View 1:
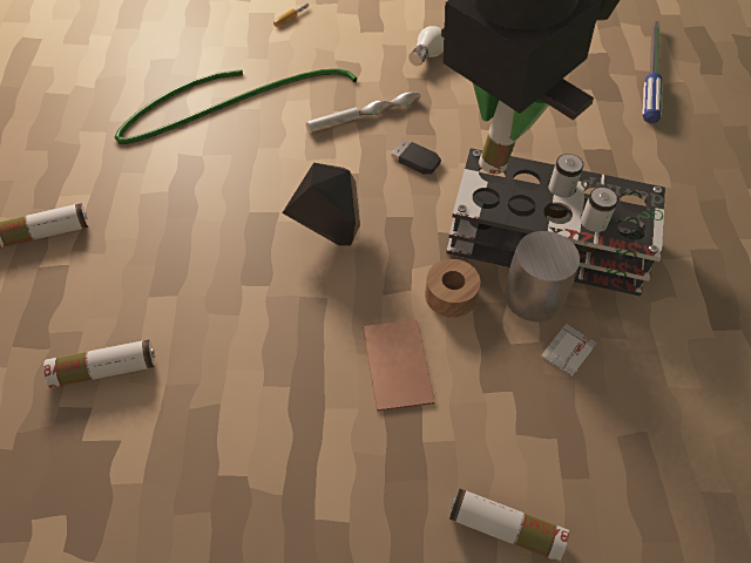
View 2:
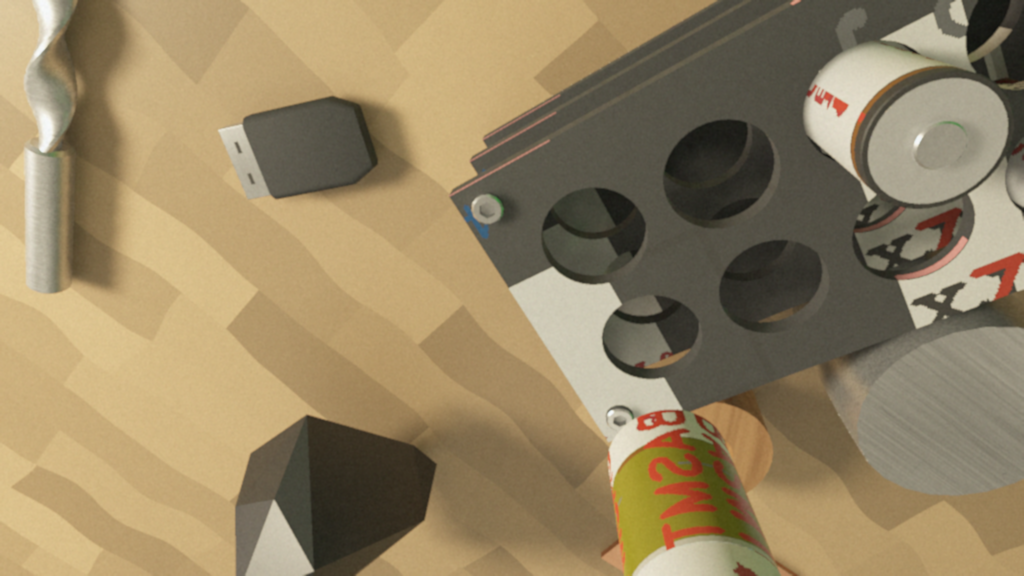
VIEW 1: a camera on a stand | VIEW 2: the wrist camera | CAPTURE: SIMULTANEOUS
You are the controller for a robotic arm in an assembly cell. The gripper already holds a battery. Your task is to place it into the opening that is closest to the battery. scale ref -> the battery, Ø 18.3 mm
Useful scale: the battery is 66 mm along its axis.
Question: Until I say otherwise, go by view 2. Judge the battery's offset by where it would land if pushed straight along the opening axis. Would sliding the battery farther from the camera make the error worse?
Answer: Yes
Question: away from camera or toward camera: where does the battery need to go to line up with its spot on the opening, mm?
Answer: toward camera, 0.8 mm
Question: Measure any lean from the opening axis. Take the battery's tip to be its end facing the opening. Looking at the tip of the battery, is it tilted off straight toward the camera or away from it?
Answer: Away
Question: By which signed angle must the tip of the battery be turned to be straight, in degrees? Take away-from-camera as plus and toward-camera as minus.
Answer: -4°
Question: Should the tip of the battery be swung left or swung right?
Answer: It should be swung right.
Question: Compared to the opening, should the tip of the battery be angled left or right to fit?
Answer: Right.
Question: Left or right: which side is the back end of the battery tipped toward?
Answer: Right
